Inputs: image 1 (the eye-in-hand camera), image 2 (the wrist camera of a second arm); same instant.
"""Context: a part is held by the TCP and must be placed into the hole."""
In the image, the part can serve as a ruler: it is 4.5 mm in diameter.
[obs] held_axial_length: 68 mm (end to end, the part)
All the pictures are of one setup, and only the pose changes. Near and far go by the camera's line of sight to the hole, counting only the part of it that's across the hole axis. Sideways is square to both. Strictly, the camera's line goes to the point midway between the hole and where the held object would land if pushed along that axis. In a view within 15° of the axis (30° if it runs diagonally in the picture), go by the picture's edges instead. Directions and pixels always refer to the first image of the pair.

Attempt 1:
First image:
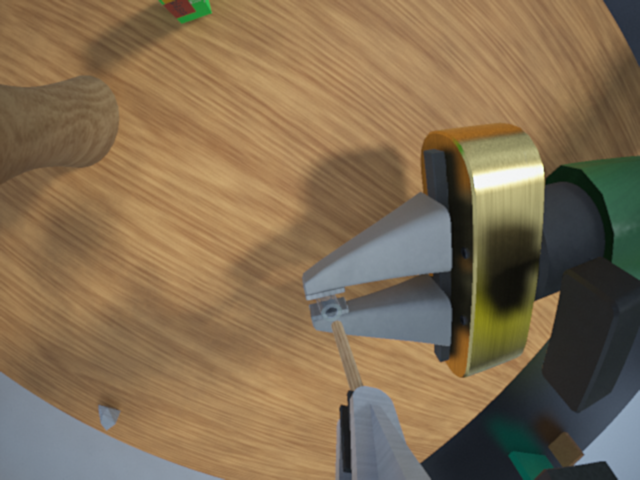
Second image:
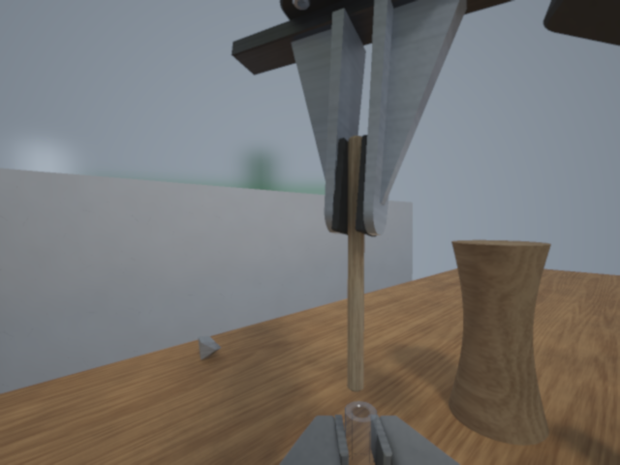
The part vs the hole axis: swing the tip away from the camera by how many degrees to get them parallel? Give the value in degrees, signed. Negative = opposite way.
-1
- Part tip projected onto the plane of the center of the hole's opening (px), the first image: [332, 315]
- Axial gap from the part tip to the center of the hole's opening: 6.7 mm

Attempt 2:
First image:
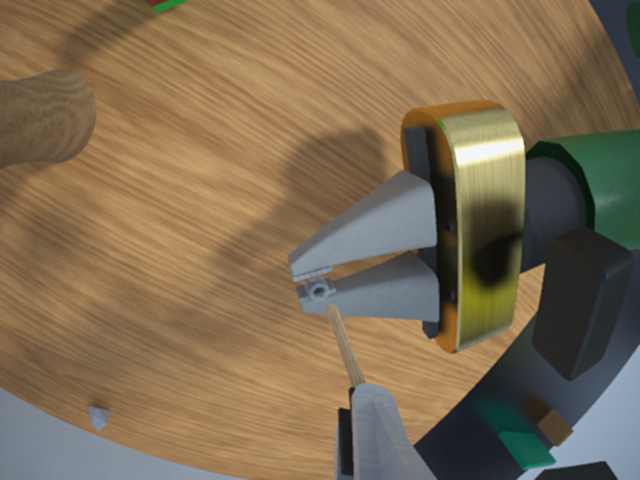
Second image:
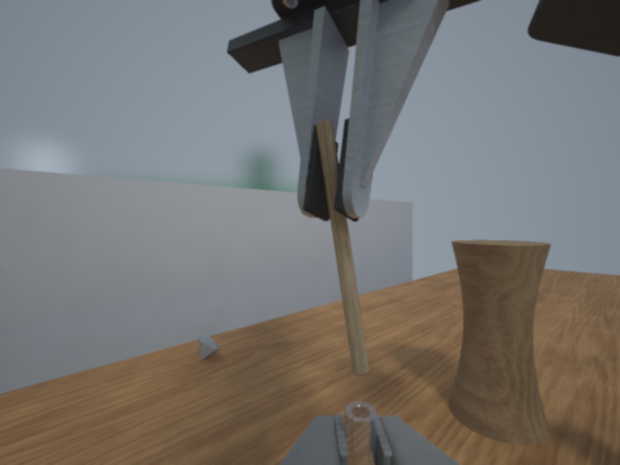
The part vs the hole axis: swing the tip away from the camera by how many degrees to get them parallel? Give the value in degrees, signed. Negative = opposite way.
+7
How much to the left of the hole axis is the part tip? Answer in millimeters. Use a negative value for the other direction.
-1.4
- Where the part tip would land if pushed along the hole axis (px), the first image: [322, 291]
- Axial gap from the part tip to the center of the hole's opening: 11.9 mm

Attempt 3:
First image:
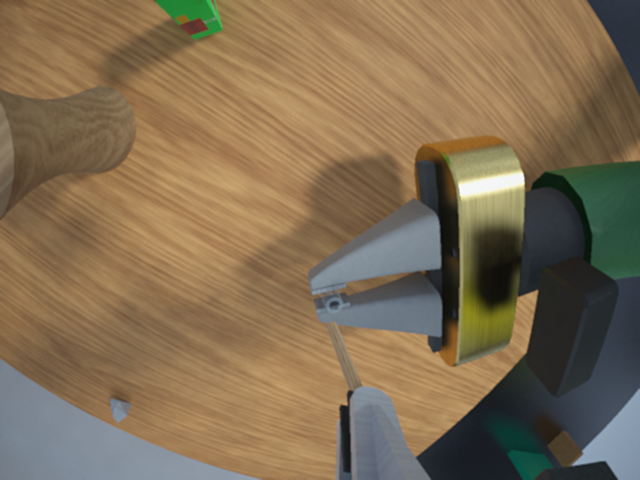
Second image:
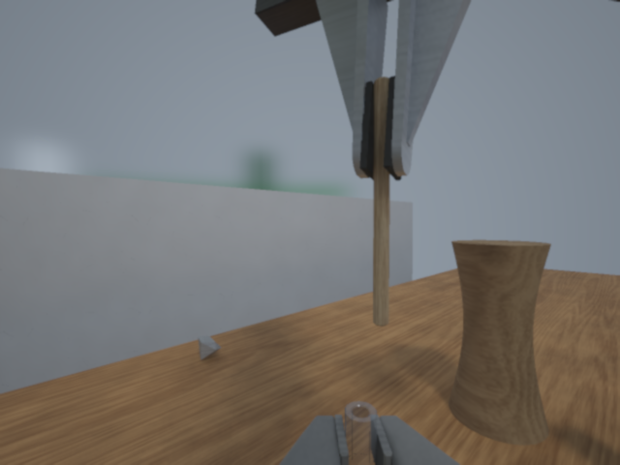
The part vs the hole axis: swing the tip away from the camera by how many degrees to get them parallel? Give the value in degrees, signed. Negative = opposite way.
0
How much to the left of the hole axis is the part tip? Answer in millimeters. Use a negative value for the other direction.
+4.4
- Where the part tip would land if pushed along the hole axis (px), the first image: [320, 297]
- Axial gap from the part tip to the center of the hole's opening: 22.6 mm

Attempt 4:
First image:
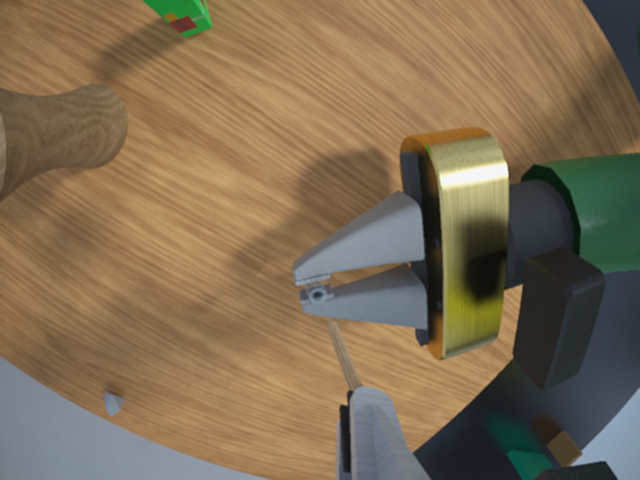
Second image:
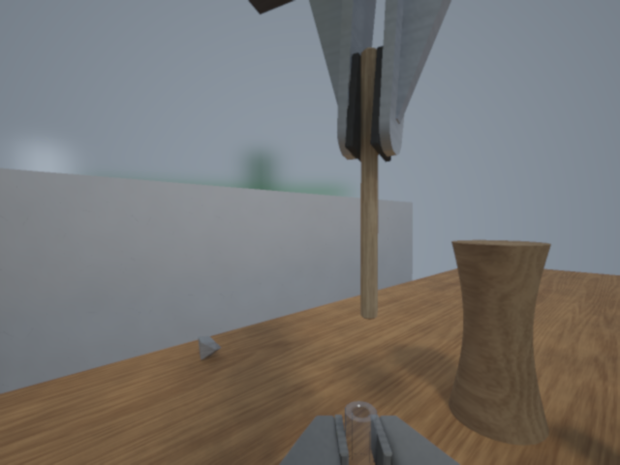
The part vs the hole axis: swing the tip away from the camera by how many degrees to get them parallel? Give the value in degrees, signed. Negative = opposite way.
0
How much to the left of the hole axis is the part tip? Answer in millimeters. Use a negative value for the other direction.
-1.2
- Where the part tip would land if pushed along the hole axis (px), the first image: [319, 292]
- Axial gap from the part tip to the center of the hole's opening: 26.9 mm

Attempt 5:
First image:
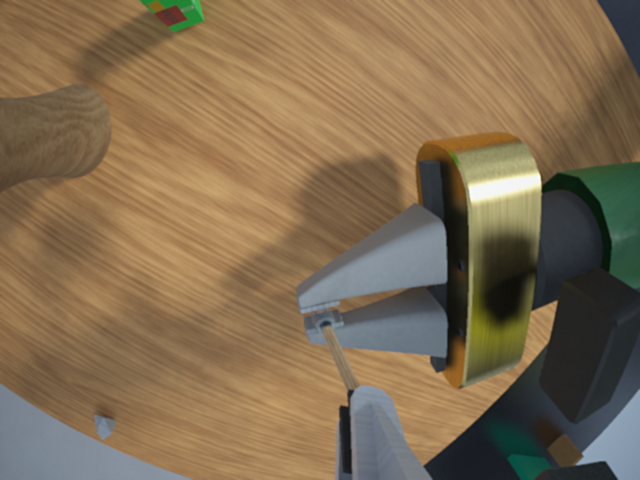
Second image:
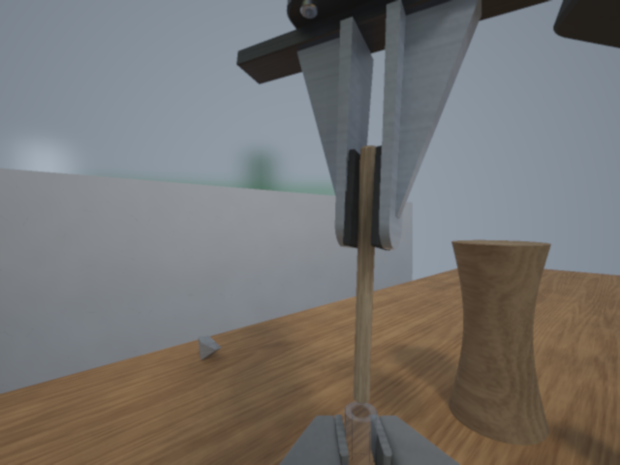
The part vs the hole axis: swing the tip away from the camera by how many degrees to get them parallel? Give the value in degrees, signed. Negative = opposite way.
-1
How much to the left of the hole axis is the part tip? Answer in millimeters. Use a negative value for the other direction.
+0.2
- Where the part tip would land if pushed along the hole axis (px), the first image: [325, 326]
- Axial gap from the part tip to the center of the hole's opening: 3.2 mm

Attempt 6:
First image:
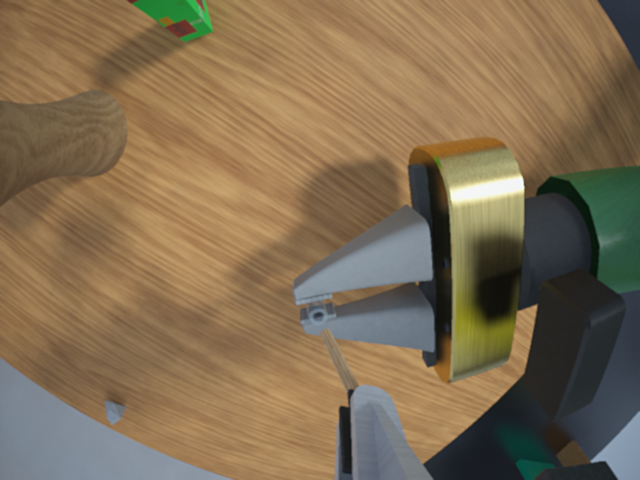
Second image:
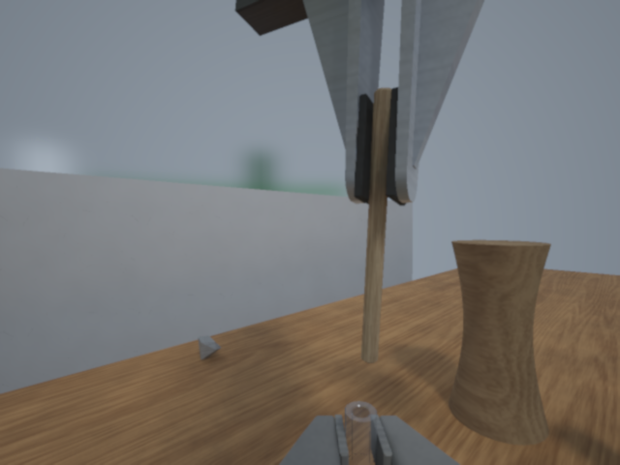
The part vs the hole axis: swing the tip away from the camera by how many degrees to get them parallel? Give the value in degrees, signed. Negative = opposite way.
-1
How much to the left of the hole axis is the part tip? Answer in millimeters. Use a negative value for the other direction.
-1.1
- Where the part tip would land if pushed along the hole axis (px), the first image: [319, 312]
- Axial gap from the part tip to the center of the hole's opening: 15.2 mm
